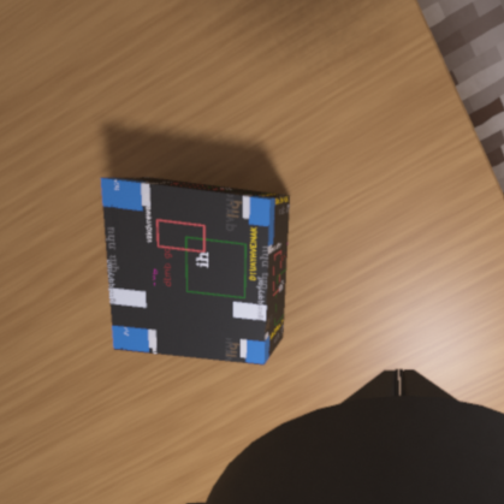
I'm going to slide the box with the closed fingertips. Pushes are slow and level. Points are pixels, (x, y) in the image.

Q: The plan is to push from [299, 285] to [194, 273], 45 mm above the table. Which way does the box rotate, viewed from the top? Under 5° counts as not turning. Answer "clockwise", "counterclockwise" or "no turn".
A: no turn
